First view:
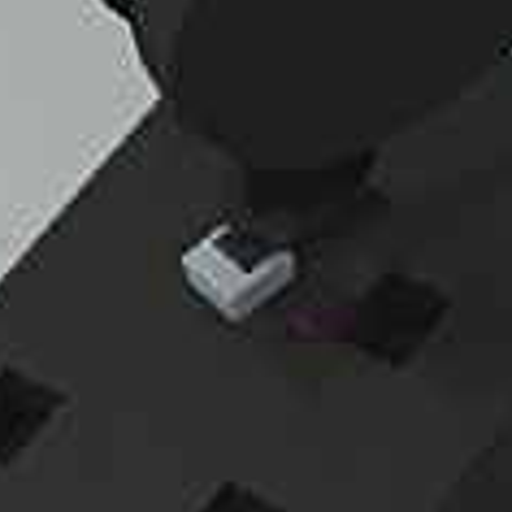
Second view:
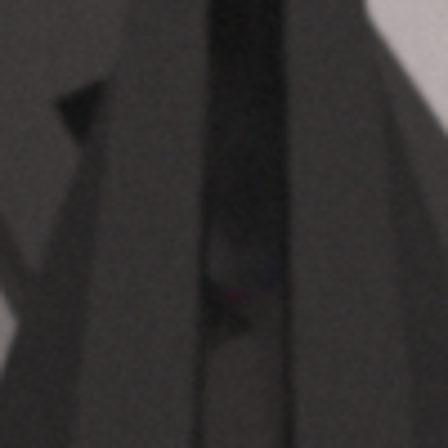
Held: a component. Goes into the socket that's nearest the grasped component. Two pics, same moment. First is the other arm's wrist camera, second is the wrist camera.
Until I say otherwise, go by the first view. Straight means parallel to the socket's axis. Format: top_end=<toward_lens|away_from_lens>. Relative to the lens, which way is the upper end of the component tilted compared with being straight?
top_end=toward_lens
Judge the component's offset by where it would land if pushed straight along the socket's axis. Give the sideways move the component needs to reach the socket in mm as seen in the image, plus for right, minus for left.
+4 mm
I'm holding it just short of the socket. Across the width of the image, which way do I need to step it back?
To the right.
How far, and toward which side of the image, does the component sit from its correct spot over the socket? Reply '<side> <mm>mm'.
left 4mm
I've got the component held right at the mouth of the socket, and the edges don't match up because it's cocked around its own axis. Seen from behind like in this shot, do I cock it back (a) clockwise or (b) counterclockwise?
b
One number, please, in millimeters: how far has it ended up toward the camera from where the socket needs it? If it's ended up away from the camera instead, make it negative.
-2 mm
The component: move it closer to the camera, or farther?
Closer
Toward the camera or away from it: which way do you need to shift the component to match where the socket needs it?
Toward
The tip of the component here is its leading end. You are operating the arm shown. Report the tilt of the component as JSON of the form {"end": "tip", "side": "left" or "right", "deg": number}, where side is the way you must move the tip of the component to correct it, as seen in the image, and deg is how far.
{"end": "tip", "side": "left", "deg": 3}
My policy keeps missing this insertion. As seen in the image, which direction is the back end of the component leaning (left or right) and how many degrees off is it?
Left, 3 degrees
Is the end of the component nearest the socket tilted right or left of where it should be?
right
